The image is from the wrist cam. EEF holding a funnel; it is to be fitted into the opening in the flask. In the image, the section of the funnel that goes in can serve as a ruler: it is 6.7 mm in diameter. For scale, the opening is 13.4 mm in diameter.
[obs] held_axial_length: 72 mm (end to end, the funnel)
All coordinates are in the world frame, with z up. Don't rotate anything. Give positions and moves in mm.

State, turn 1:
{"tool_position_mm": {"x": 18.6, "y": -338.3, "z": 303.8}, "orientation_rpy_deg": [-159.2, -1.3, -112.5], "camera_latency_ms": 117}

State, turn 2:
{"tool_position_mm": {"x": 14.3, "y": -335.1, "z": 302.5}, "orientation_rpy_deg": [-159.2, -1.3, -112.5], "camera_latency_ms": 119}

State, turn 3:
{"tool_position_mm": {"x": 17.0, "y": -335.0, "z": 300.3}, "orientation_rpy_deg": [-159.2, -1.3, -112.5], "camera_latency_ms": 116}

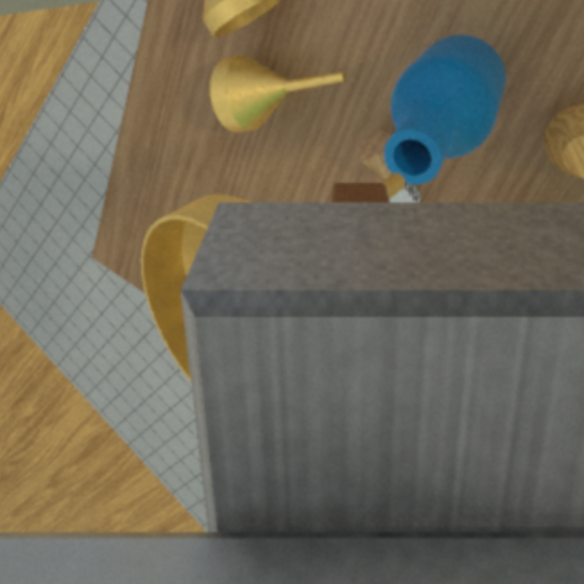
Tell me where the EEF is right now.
{"x": 17.0, "y": -335.0, "z": 300.3}
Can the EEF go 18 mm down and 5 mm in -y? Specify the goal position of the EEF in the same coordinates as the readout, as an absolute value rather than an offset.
{"x": 17.0, "y": -340.0, "z": 282.3}
